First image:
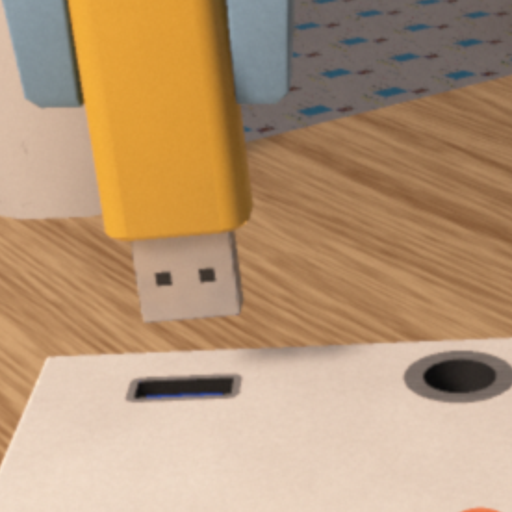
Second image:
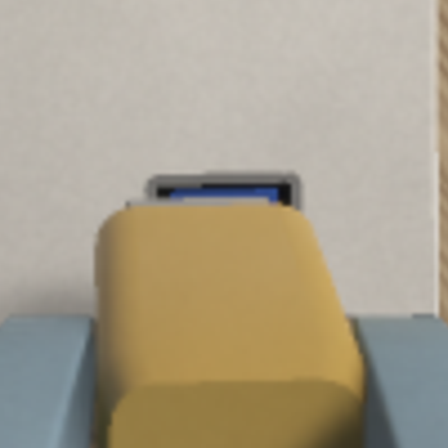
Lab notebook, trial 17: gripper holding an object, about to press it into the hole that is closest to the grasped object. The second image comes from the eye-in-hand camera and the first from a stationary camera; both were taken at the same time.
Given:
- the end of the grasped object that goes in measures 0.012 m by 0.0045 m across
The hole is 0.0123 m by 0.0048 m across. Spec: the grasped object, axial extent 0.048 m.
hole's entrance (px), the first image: (184, 388)
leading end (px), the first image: (194, 311)
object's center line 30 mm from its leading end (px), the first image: (160, 80)
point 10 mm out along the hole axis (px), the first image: (179, 316)
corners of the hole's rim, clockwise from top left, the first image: (138, 381), (234, 377), (231, 394), (133, 399)
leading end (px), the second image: (197, 222)
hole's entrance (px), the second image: (224, 209)
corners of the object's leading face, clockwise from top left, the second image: (126, 198), (268, 195), (268, 246), (126, 249)
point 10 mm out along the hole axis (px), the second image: (224, 242)
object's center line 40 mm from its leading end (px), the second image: (229, 402)
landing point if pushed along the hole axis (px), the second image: (199, 185)
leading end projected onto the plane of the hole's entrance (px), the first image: (199, 395)
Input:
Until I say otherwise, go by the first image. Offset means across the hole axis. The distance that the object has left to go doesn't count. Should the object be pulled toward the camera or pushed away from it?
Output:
pushed
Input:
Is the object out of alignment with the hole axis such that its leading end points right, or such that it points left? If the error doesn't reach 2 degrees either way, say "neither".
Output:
right
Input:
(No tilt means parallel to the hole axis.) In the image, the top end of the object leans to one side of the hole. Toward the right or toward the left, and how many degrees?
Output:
Toward the left, 3.7°
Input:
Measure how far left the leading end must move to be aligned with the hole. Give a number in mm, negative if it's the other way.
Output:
1.9
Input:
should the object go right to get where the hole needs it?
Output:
no
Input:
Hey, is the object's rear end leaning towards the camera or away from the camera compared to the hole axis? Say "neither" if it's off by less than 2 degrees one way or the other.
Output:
neither
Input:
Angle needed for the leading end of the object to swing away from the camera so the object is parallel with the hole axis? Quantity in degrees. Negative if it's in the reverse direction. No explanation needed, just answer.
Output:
1.0
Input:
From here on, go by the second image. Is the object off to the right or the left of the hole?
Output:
It's off to the left.
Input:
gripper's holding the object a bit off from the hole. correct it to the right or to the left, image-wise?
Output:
to the right
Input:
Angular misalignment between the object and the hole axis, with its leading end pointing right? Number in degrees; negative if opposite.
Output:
-3.8
